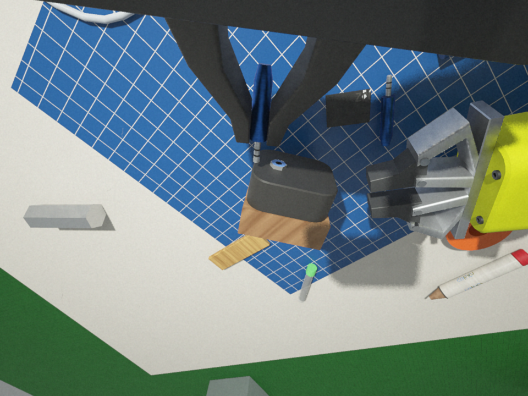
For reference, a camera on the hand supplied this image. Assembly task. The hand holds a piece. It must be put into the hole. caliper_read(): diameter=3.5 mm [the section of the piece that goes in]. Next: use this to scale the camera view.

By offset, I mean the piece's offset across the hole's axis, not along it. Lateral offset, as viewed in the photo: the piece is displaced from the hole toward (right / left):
Left
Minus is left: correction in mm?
13 mm
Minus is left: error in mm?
-13 mm
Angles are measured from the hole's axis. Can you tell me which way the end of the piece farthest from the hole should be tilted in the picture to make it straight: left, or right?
Right
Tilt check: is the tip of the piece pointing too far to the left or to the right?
right
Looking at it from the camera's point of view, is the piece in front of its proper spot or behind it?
front
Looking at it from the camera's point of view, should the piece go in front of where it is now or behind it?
behind
